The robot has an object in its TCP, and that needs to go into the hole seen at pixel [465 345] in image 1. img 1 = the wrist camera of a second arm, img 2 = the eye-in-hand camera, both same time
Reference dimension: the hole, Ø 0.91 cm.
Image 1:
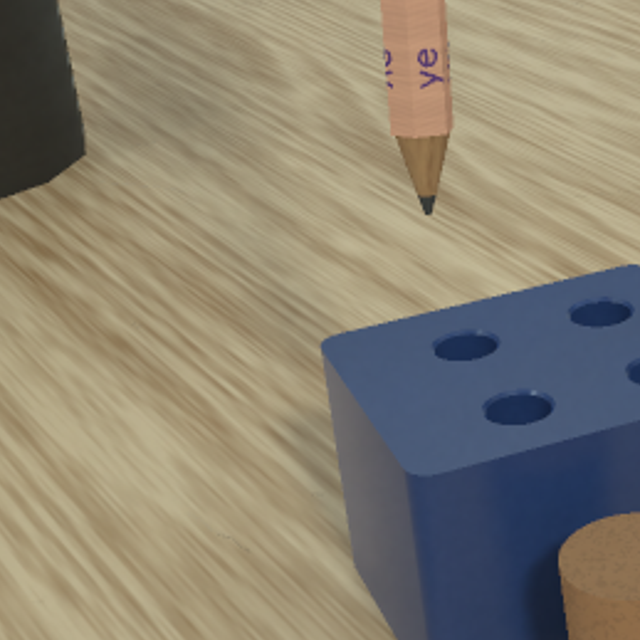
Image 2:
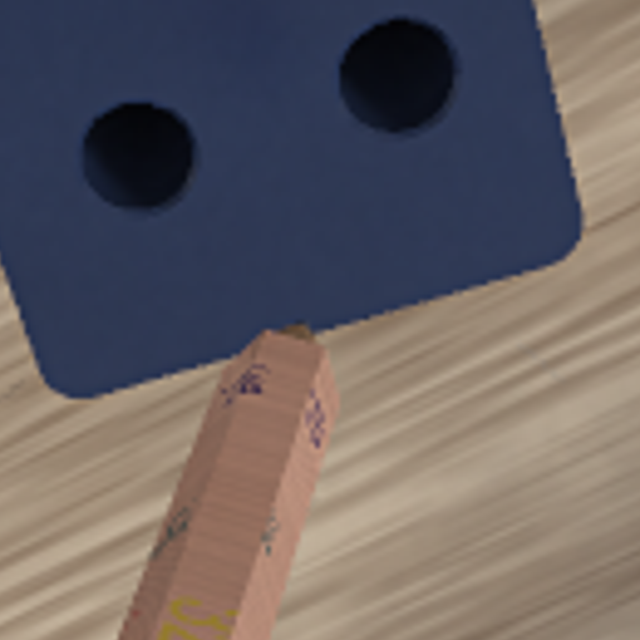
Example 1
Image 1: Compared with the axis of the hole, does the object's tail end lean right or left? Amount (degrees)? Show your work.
Leading end at (428, 214)
20 mm back along its center line: (417, 62)
If it were straight, that would be at (411, 69)
The difference has a component of 6.8 px right
At about 7.83 px/mm, that's 6.8 / 7.83 = 0.9 mm
Its tail end leans asin(0.9 / 20) = 3° that way, so its leading end points left
Answer: 3° right
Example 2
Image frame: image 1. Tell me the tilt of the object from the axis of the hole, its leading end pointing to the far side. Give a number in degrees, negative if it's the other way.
-10
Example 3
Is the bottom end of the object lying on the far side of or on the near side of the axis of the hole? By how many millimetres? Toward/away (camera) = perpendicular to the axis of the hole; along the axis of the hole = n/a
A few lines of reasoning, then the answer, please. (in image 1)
Image 1: leading end at (428, 214), hole at (465, 345)
Image 2: leading end at (302, 326), hole at (136, 159)
Let g be the gap along the axis, d the offset away from image 1's camera, and s the offset to the right in image 1
s ≈ -3.1 mm
In image 1 it looks 17.7 mm out along the axis: 0.9 g + 0.45 d = 17.7
In image 2 it looks 12.4 mm across the axis (right is positive): -1.0 d - 0.03 s = 12.4
Solving: g = 25.8 mm, d = -12.3 mm
Answer: 12.3 mm to the near side
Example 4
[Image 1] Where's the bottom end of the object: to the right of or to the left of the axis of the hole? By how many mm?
3.1 mm left
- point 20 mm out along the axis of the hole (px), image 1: (451, 217)
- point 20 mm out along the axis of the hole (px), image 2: (134, 259)
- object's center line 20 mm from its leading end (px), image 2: (263, 438)
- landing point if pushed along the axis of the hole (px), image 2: (289, 191)
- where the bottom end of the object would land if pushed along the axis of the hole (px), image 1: (448, 386)
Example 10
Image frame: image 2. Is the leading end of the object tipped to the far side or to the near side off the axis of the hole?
far side
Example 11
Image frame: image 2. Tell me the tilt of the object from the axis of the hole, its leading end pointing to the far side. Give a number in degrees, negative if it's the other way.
3
